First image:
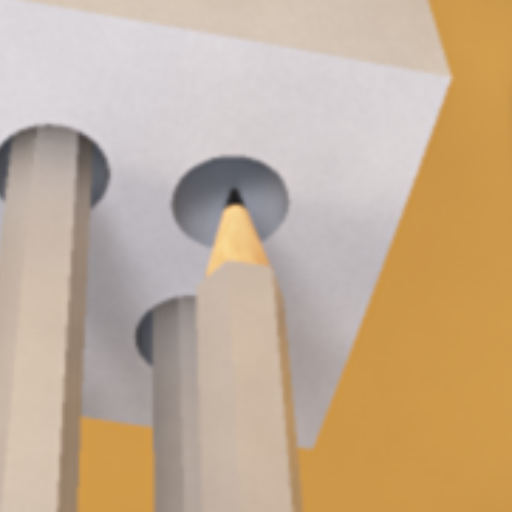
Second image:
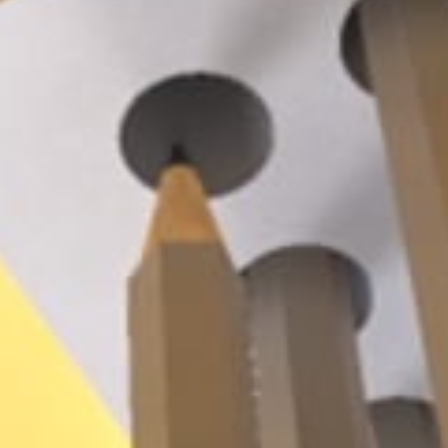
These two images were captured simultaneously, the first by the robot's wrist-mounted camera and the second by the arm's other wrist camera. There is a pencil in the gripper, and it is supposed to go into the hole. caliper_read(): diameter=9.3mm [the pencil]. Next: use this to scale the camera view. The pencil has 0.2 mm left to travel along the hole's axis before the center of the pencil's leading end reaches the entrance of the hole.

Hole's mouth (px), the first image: [230, 203]
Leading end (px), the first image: [234, 191]
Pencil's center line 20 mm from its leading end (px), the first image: [241, 305]
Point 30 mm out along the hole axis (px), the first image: [243, 384]
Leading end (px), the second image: [177, 147]
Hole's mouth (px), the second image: [196, 137]
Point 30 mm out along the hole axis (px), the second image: [213, 371]
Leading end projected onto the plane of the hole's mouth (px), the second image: [177, 146]
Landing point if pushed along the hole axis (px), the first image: [234, 190]

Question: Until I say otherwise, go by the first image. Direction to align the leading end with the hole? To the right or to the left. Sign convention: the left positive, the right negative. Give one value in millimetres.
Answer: 1

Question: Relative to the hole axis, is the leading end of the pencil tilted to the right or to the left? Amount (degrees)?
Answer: Right, 1°

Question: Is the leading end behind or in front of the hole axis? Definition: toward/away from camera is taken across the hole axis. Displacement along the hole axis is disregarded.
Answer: In front

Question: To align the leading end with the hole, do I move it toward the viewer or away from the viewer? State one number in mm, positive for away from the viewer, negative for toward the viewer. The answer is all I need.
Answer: 2
